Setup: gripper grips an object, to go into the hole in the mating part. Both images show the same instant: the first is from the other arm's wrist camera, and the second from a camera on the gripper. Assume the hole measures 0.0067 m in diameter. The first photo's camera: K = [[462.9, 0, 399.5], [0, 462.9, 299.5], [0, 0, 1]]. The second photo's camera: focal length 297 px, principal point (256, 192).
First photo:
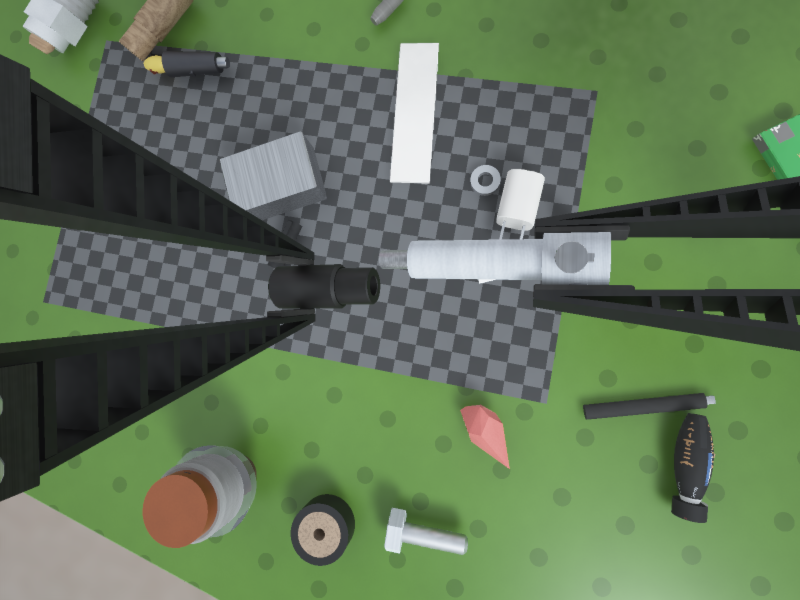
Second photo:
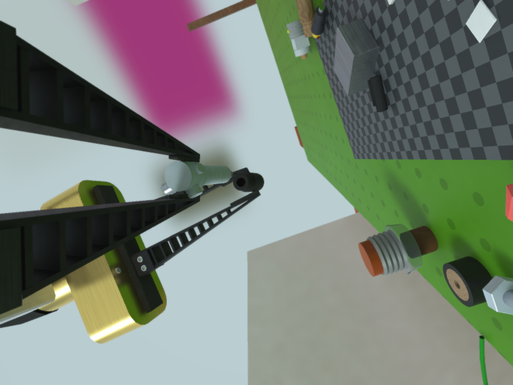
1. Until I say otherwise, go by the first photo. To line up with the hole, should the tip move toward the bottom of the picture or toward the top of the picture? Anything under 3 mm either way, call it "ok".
Down

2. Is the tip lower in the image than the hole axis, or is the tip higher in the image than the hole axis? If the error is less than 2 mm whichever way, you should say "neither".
Higher

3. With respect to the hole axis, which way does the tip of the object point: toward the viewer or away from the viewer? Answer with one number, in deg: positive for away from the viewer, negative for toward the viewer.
+1

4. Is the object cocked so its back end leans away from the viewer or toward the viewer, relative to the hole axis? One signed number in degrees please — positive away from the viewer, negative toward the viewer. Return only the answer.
-1

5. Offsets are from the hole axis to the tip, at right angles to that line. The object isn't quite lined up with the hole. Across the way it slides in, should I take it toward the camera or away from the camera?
away

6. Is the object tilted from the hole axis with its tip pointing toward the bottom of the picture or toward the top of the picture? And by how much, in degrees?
2° up

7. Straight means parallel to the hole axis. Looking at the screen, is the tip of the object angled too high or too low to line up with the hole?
Too high
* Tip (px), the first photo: (382, 259)
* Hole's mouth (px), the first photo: (373, 285)
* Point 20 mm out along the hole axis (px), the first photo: (429, 284)
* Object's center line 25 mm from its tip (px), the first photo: (455, 259)
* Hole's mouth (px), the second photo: (240, 182)
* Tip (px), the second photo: (228, 174)
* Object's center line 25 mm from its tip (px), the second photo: (214, 174)
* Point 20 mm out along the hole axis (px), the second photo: (230, 182)
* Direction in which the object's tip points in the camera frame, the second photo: [0.29, -0.08, 0.96]
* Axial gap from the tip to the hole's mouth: 5 mm
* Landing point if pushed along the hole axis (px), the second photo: (231, 174)
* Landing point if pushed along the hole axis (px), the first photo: (369, 260)

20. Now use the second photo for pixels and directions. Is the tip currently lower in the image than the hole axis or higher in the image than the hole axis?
Higher

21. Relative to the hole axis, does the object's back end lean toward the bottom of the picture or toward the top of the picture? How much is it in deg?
3° down

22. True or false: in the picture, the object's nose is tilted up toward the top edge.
True
